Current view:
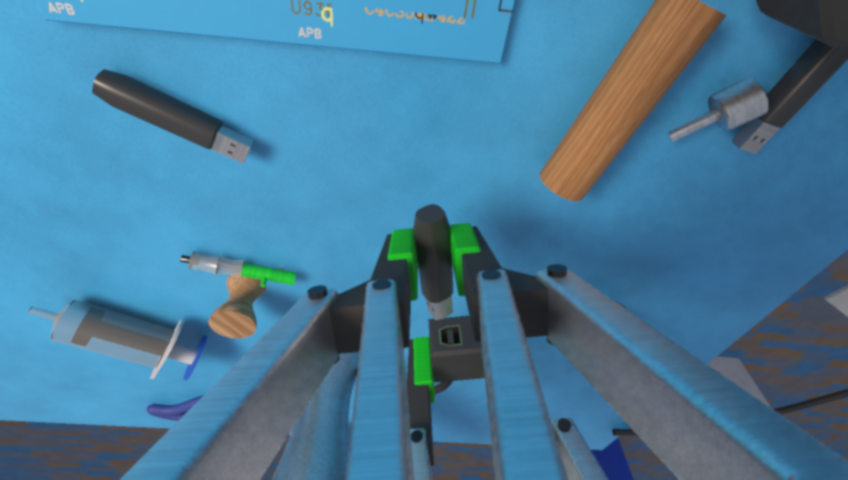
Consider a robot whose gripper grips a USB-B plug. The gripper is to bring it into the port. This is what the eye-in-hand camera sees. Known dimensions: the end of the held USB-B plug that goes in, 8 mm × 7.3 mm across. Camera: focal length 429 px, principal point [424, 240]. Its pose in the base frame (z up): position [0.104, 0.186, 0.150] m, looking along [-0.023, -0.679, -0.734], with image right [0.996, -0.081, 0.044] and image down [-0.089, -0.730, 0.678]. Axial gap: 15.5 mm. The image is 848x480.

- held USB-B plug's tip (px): [439, 311]
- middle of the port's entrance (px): [450, 335]
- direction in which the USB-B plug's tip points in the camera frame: [0.08, 0.72, 0.69]
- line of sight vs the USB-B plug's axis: 36.5 degrees
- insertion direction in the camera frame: [0.08, 0.72, 0.69]
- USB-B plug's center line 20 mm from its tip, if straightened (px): [436, 277]
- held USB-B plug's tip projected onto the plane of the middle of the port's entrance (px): [441, 333]
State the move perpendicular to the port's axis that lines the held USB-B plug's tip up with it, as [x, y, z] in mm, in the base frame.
[3.6, 0.0, 1.3]
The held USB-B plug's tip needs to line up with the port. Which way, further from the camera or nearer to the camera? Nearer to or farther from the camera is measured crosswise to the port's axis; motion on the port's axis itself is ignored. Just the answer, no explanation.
nearer
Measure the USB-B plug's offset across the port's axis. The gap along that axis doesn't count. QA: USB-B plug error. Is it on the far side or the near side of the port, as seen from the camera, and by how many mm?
Far side, 1.3 mm
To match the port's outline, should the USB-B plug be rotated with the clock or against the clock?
with
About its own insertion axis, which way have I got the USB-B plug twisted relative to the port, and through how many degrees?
Counterclockwise, through 29.6 degrees.
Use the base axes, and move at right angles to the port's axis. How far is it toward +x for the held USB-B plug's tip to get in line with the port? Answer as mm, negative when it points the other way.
3.6
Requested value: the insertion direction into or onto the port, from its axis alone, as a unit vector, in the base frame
[0.00, -1.00, -0.02]
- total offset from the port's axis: 3.8 mm
